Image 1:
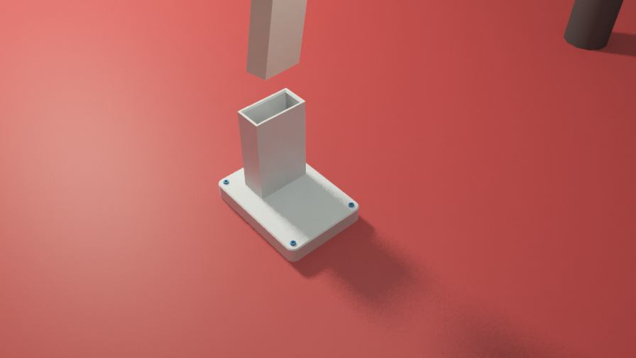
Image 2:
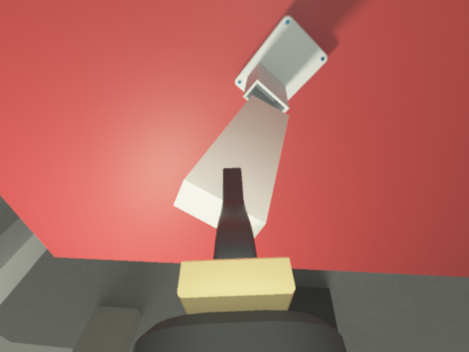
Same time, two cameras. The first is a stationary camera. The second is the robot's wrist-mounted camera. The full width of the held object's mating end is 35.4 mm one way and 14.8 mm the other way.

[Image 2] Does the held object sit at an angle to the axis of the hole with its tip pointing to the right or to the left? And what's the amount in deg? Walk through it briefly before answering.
Tip at [266, 112]
50 mm back along its center line: [256, 134]
If it were straight, that would be at [265, 141]
The difference has a component of 9.8 px to the left
At about 1.45 px/mm, that's 9.8 / 1.45 = 6.8 mm
Its rear end leans asin(6.8 / 50) = 8° that way, so its tip points to the right
So: Right, 8°
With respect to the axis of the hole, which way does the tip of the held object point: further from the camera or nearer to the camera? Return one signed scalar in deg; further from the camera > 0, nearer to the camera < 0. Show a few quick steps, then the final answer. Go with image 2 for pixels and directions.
Tip at [266, 112]
50 mm back along its center line: [256, 134]
If it were straight, that would be at [265, 141]
The difference has a component of 7.2 px nearer to the camera
At about 1.29 px/mm, that's 7.2 / 1.29 = 5.6 mm
Its rear end leans asin(5.6 / 50) = 6° that way, so its tip points further from the camera
So: 6
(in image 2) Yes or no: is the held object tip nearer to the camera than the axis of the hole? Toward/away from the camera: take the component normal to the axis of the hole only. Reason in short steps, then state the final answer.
Image 2: tip at [266, 112], hole at [266, 102]
Image 1: tip at [273, 67], hole at [271, 106]
Let g be the gap along the axis, d the offset away from image 2's camera, and s the offset to the right in image 2
s ≈ 0.4 mm
In image 2 it looks 8.6 mm out along the axis: 0.35 g + 0.94 d = 8.6
In image 1 it looks 24.2 mm out along the axis: 0.8 g + 0.12 d - 0.58 s = 24.2
Solving: g = 30.9 mm, d = -2.4 mm
So: Yes
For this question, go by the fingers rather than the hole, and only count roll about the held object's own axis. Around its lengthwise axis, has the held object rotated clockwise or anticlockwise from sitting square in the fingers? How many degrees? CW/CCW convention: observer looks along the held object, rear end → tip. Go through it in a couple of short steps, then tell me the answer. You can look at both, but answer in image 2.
Across its tip, its midline runs from [248, 102] to [284, 122]
Square in the fingers, that would run from [246, 110] to [287, 115]
So it's rolled about 23° clockwise
So: Clockwise, 23°
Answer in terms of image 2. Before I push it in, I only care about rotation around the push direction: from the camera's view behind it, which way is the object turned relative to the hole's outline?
Counterclockwise
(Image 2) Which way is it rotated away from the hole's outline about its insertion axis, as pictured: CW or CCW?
CCW
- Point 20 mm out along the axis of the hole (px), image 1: [270, 81]
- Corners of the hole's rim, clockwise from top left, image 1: [242, 111], [285, 90], [300, 101], [257, 122]
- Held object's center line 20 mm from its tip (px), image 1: [276, 37]
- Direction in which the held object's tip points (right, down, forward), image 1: [-0.13, 0.79, 0.59]
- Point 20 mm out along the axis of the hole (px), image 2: [266, 110]
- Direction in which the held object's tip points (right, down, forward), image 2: [0.25, -0.52, 0.82]
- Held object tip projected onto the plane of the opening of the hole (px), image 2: [266, 99]
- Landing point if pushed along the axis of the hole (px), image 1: [275, 107]
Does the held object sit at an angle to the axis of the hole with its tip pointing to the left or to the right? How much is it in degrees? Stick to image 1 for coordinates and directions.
Left, 8°
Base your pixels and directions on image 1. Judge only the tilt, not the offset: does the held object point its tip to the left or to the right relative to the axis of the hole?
Left
